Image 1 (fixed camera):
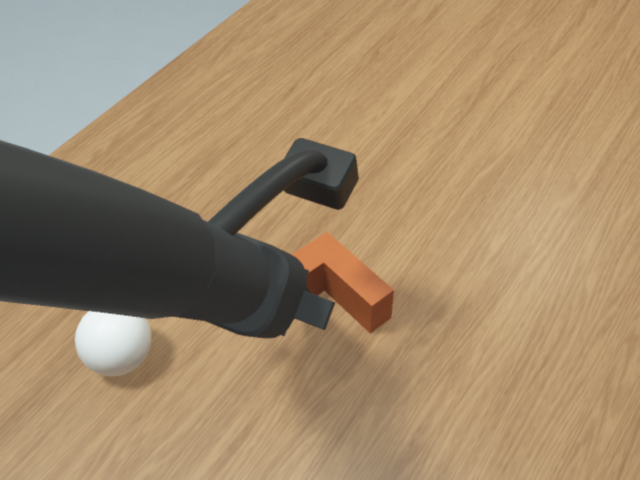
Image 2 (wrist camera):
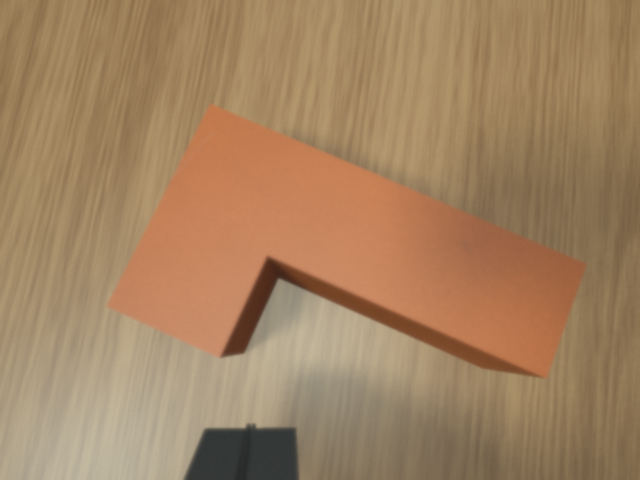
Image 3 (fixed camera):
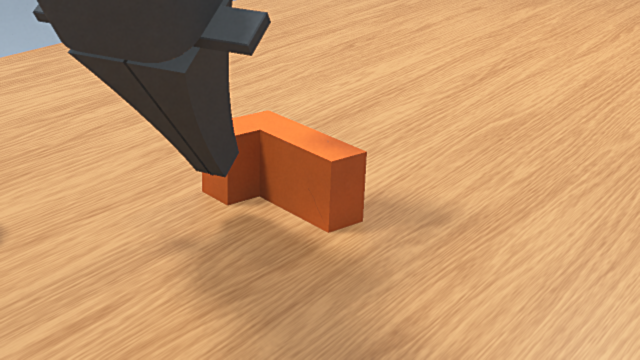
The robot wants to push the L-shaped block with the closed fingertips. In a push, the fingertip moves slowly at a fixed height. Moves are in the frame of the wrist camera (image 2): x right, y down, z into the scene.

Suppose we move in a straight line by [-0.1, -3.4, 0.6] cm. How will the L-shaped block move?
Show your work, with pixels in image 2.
The push goes from [253, 454] to [252, 258].
In image 2, it goes mostly up.
The center of mass is at [330, 259]. Projected to the push's height, it's at [332, 250].
The push's line passes left of the center of mass.
Pushing up, left of the center of mass, turns it clockwise.
Answer: It slides, and turns clockwise by about 25° (seen from above).

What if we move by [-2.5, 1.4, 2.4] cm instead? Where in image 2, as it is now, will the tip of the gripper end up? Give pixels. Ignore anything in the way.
[153, 475]
